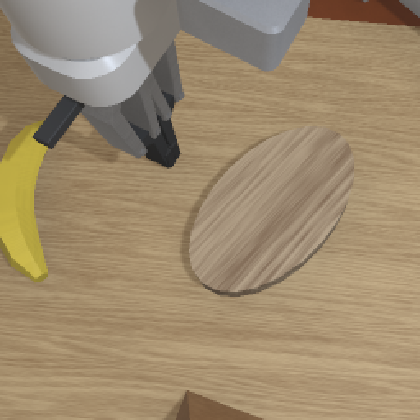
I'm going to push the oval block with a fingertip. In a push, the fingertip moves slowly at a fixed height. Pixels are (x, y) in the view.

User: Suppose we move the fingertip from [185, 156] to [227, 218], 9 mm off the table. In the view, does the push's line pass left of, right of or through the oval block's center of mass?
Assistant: Left of it

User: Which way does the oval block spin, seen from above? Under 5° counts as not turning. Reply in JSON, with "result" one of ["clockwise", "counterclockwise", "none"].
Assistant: {"result": "counterclockwise"}
